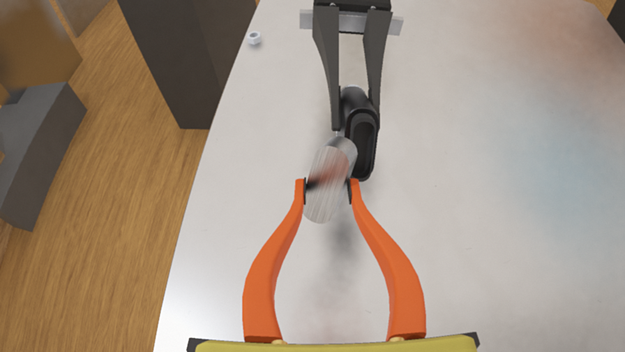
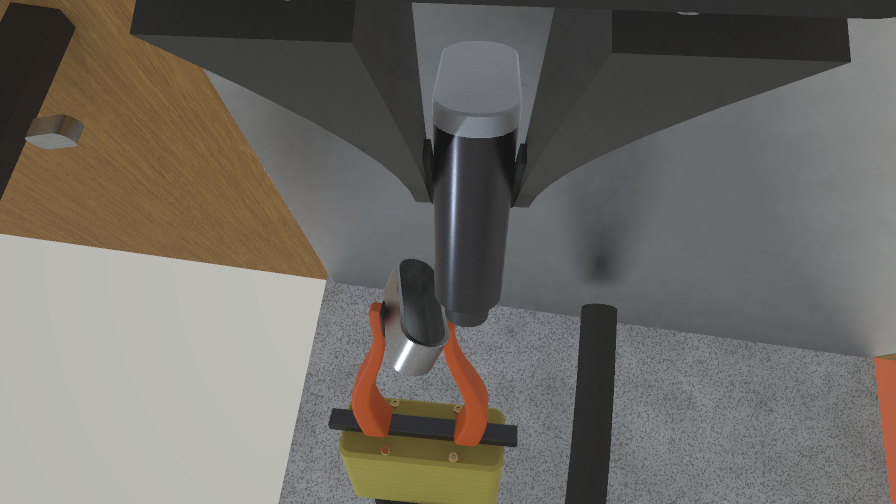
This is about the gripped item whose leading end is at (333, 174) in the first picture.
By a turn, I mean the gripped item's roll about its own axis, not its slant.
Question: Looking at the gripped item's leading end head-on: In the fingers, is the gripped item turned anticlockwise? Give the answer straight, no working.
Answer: yes
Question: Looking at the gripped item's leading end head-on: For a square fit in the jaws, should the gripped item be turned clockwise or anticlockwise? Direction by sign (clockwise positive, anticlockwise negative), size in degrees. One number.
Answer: +15
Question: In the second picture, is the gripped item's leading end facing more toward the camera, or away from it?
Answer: toward
